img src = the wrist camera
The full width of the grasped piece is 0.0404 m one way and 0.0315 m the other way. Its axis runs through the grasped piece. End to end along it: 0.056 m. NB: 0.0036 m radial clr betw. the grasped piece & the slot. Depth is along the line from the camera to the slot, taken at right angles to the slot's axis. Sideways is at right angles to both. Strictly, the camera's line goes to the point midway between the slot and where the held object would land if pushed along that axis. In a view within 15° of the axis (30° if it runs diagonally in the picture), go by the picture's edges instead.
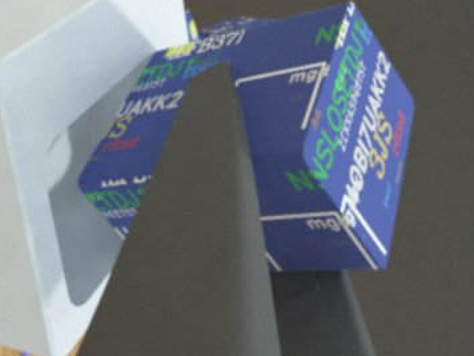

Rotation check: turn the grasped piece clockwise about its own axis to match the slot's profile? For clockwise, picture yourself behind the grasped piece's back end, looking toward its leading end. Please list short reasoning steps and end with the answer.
Across its leading end, its midline runs from [117, 232] to [190, 90]
Matched to the slot, that would run from [102, 210] to [201, 110]
So it's rolled about 18° counterclockwise
Final answer: yes

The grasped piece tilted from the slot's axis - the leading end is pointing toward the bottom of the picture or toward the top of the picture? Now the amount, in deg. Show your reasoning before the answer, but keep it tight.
Leading end at [157, 154]
50 mm back along its center line: [338, 128]
If it were straight, that would be at [363, 183]
The difference has a component of 48.8 px toward the top of the picture
At about 5.21 px/mm, that's 48.8 / 5.21 = 9.4 mm
Its back end leans asin(9.4 / 50) = 11° that way, so its leading end points toward the bottom of the picture
Final answer: down, 11 degrees

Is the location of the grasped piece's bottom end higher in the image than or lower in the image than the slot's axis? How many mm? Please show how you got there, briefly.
Leading end at [157, 154], slot at [122, 167]
Gap along the axis ≈ 5.2 mm
Pushed straight in, it lands at [138, 152]
Its miss has a component of 17.2 px toward the top of the picture
Scale that way ≈ 4.6 px/mm
Offset = 17.2 / 4.6 = 3.7 mm
Final answer: higher, 3.7 mm

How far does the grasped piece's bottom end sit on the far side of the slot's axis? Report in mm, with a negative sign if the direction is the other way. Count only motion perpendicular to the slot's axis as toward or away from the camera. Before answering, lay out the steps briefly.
Leading end at [157, 154], slot at [122, 167]
Gap along the axis ≈ 5.2 mm
Pushed straight in, it lands at [138, 152]
Its miss has a component of 13.7 px to the far side
Scale that way ≈ 2.24 px/mm
Offset = 13.7 / 2.24 = 6.1 mm
Final answer: 6.1

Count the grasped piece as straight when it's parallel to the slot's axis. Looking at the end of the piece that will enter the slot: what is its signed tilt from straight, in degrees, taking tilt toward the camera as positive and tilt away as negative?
-15°

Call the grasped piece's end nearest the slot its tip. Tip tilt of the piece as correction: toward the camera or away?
As correction, the tip should be tilted 15° toward the camera.
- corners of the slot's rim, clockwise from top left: [39, 151], [161, 44], [182, 178], [73, 320]
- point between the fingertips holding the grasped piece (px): [253, 127]
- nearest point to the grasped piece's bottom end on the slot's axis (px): [141, 170]
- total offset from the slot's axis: 7.2 mm
